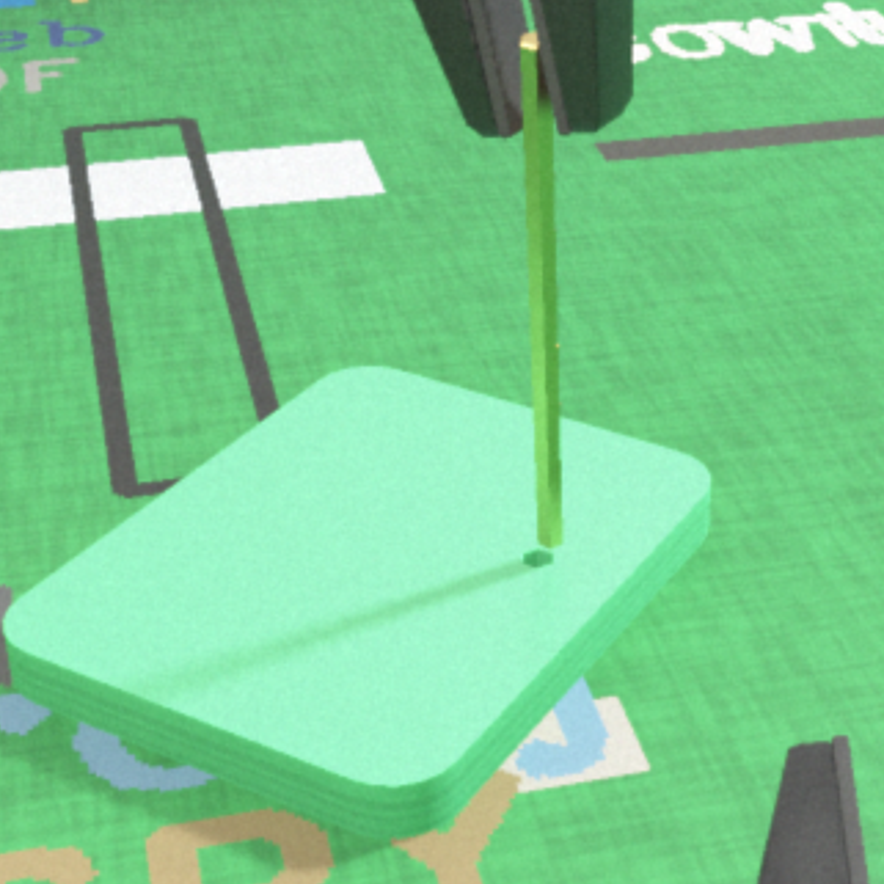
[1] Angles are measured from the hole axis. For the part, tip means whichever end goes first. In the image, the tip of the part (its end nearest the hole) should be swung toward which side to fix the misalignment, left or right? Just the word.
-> left
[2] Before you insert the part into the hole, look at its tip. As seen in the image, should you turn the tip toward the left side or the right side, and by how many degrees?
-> The left side, 1.6 degrees
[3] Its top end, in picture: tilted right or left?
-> left
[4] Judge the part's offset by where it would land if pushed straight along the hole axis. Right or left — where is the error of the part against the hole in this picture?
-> Right
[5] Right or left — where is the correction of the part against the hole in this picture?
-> Left
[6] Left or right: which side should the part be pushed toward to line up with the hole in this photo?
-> left
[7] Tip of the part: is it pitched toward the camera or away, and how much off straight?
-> Away, 8.7°
